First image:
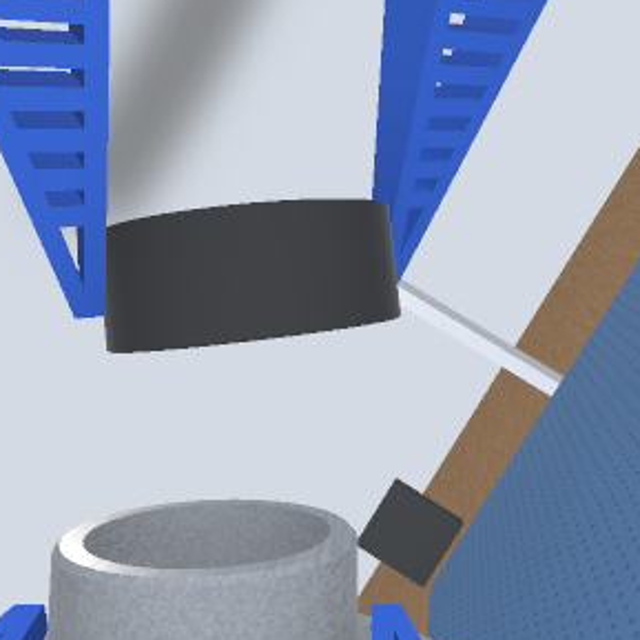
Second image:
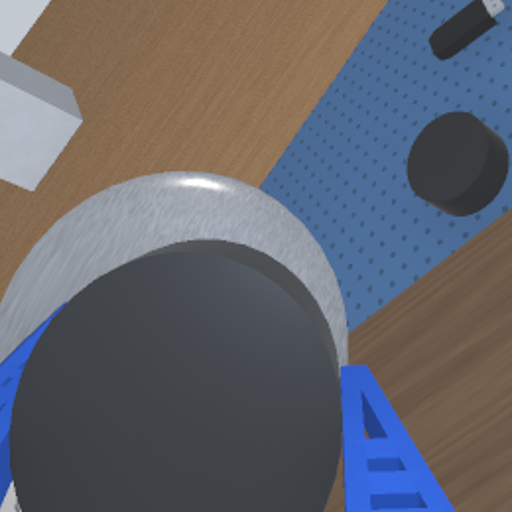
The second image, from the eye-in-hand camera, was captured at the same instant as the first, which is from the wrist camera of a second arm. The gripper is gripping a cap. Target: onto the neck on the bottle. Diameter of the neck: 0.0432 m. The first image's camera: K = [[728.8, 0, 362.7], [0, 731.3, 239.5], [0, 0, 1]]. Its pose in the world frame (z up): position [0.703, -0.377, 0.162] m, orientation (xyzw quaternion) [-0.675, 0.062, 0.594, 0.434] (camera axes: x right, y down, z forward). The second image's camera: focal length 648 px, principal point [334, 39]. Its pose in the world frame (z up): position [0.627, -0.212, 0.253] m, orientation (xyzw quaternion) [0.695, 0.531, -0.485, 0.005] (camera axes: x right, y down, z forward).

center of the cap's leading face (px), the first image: [258, 333]
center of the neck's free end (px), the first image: [211, 530]
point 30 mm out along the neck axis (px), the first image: [216, 324]
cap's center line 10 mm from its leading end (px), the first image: [252, 273]
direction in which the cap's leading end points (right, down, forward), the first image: [0.11, 0.99, -0.07]
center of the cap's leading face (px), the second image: [201, 383]
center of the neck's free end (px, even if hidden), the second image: [162, 384]
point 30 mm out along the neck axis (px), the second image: [141, 441]
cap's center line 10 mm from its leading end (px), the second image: [189, 403]
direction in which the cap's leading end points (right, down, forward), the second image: [-0.01, 0.20, 0.98]
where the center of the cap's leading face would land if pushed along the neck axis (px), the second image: [208, 340]
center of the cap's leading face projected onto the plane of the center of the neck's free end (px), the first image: [254, 512]
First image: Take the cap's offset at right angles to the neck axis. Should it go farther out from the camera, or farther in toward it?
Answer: Farther in toward the camera, 10.6 mm.
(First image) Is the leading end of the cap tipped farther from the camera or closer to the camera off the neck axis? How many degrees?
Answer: 2.3° farther
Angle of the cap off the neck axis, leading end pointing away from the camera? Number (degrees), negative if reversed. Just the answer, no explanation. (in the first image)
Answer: 2.3
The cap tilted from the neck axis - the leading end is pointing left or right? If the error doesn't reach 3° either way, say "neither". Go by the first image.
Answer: right
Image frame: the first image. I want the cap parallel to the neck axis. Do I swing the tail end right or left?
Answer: right
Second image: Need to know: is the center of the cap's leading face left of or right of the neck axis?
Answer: right
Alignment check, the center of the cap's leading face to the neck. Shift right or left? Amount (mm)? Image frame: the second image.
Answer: 7.0 mm left
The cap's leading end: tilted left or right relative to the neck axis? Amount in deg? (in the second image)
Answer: 7.2° right
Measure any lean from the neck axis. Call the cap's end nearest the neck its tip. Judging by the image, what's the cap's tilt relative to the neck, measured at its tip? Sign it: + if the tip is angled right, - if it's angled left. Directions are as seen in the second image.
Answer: 7.2°
